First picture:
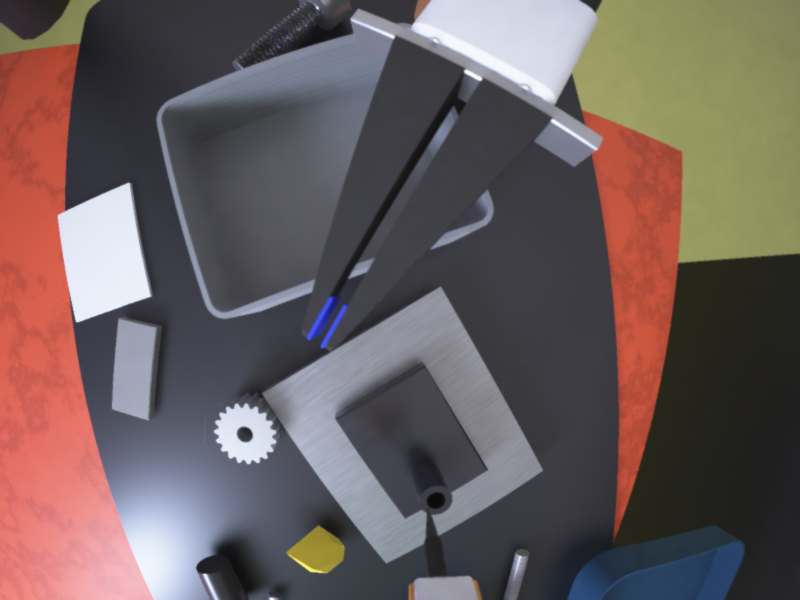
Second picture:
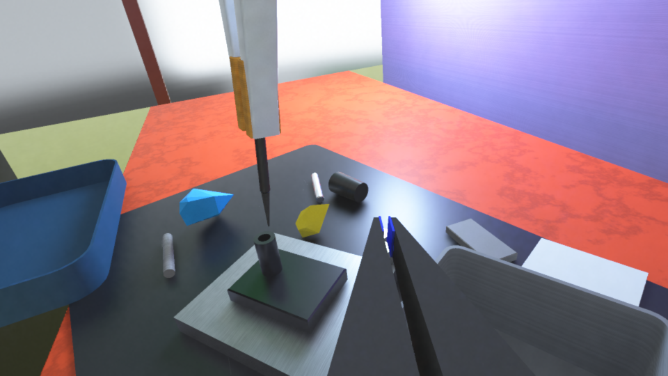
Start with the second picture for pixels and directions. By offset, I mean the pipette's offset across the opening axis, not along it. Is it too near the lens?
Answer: No
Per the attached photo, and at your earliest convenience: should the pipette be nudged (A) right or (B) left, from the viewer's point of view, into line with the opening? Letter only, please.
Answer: B
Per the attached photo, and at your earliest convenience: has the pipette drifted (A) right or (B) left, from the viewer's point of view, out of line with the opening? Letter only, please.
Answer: A
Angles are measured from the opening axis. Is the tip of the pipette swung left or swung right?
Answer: It's swung left.
